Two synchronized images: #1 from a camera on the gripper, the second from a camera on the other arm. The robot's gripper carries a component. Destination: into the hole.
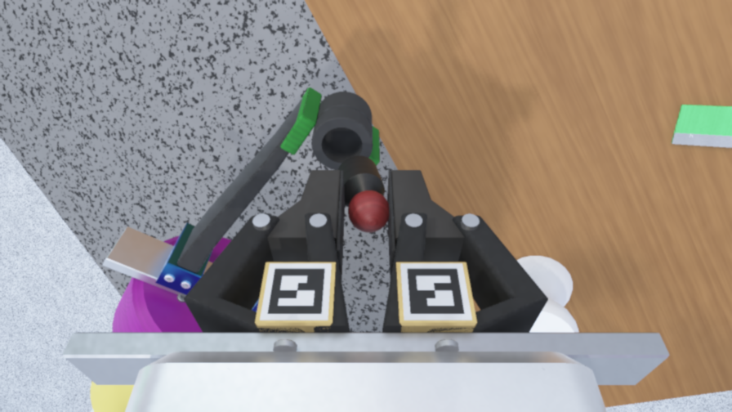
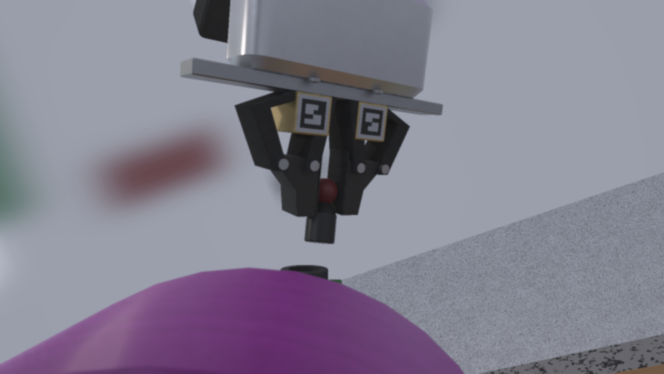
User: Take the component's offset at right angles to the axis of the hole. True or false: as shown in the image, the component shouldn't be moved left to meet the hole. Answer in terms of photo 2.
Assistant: False

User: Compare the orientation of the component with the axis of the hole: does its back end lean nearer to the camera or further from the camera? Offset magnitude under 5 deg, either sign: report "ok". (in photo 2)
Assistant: Further

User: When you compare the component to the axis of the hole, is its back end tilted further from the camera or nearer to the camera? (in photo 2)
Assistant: Further

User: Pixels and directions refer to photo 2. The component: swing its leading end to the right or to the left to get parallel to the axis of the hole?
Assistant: Right

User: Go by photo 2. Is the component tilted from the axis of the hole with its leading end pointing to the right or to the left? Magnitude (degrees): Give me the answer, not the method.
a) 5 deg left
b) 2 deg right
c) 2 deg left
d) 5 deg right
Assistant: a

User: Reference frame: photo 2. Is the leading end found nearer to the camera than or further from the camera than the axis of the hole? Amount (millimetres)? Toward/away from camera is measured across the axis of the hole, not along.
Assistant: 0.5 mm nearer
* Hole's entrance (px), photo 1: (342,145)
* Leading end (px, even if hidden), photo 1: (357,173)
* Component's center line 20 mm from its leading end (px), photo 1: (366,204)
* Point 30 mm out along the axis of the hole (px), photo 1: (337,194)
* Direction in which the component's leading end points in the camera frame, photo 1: [-0.16, -0.53, 0.83]
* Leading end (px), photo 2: (319,242)
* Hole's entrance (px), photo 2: (304,268)
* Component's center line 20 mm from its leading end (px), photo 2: (323,200)
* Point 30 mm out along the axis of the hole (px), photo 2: (304,203)
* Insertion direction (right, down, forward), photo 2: [0.00, 1.00, -0.02]
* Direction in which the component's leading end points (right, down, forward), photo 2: [-0.09, 0.98, -0.18]
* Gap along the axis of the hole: 12.0 mm
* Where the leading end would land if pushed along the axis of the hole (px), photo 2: (319,268)
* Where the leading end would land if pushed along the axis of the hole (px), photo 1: (357,155)

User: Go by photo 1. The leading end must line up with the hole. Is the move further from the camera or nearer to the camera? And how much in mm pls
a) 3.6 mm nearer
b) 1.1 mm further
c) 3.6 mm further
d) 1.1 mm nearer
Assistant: a

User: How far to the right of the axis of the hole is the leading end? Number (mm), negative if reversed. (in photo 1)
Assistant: 5.9

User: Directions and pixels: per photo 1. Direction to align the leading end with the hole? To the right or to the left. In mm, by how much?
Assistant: 5.9 mm left
